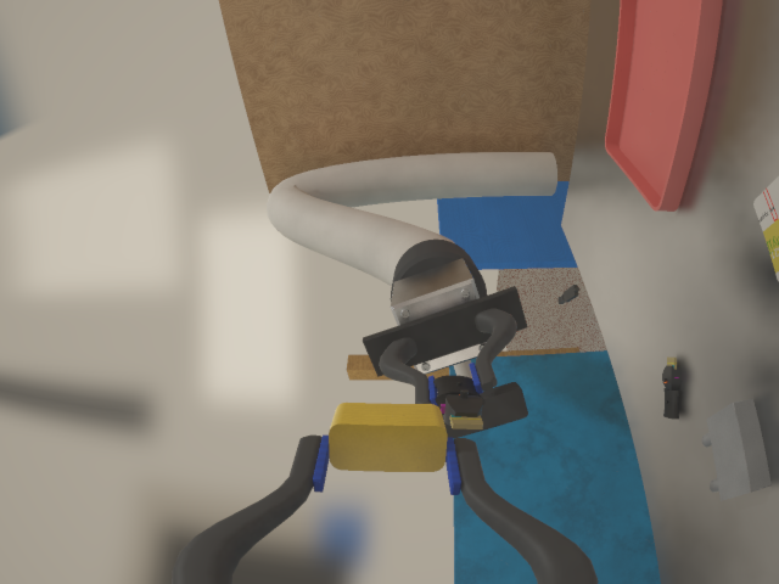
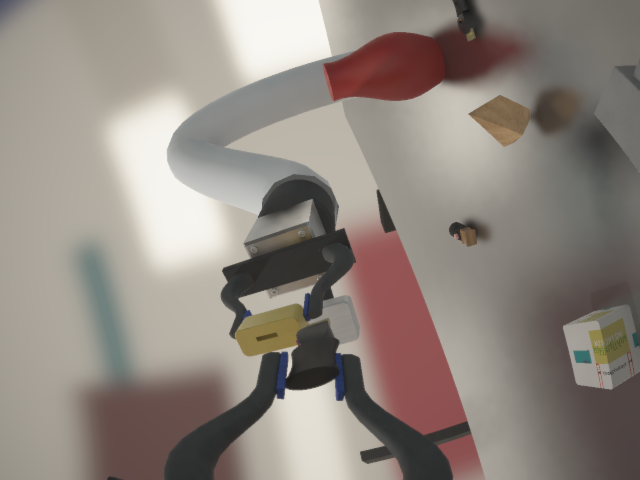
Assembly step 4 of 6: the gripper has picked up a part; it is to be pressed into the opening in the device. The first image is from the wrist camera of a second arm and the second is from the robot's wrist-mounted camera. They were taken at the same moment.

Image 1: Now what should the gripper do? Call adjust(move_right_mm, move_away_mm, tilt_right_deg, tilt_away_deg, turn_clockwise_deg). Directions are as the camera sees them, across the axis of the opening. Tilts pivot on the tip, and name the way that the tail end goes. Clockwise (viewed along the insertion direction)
adjust(-26.1, -8.3, -2, -1, 2)
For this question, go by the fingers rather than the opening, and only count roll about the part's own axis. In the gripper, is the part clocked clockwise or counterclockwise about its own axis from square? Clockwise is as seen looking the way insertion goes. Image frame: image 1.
Counterclockwise
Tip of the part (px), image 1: [467, 426]
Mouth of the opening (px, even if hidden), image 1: [385, 427]
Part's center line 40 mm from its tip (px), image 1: [455, 385]
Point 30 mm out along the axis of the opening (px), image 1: [386, 392]
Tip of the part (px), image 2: [318, 323]
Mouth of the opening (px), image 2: [266, 337]
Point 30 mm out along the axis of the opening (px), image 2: [250, 371]
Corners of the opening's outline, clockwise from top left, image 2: [255, 337], [276, 332], [278, 336], [257, 341]
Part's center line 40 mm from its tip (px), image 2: [311, 374]
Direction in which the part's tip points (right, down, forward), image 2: [0.05, -0.20, 0.98]
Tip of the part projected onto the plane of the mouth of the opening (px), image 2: [319, 317]
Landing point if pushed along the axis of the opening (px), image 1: [470, 434]
